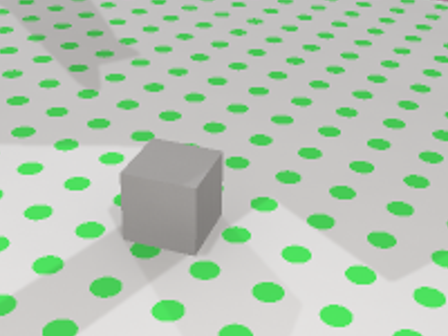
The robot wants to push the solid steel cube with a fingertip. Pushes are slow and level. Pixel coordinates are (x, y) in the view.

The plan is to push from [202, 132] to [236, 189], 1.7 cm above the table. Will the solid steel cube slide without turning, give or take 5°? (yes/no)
no

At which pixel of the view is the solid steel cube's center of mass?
[173, 195]

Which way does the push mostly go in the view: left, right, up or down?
down
